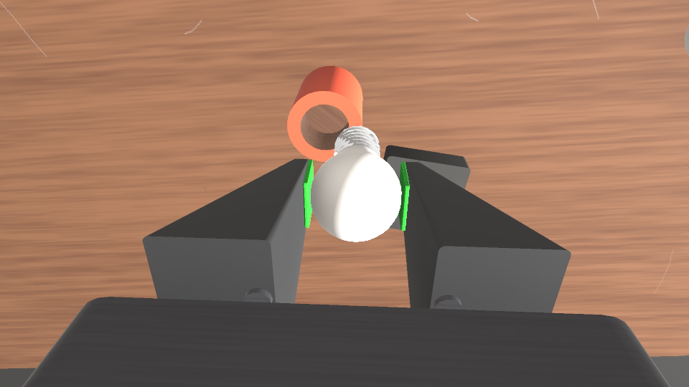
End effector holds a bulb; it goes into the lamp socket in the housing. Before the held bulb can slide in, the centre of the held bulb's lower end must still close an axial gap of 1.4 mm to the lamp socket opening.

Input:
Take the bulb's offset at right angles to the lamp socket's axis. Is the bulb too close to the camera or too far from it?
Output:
Too far

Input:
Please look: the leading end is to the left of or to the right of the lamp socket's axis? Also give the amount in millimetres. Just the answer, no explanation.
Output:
13 mm right

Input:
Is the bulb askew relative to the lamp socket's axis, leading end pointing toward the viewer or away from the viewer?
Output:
Toward

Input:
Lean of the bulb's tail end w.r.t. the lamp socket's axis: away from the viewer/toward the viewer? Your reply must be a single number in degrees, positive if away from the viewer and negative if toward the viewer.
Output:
2

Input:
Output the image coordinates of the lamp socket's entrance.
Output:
[324, 127]

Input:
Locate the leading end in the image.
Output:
[357, 145]

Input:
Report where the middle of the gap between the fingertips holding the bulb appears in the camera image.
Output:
[356, 182]

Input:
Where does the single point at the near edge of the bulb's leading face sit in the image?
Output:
[359, 126]

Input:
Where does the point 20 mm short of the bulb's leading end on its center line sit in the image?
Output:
[356, 171]

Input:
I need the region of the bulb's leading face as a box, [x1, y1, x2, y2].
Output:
[337, 126, 377, 163]

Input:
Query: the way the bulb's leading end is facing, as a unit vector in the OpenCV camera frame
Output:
[0.04, -0.53, 0.84]

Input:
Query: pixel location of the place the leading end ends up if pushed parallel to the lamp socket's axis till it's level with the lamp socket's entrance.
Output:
[357, 144]

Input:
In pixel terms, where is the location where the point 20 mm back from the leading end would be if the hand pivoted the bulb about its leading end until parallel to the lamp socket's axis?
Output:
[356, 169]

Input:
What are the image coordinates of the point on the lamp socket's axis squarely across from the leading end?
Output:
[324, 129]
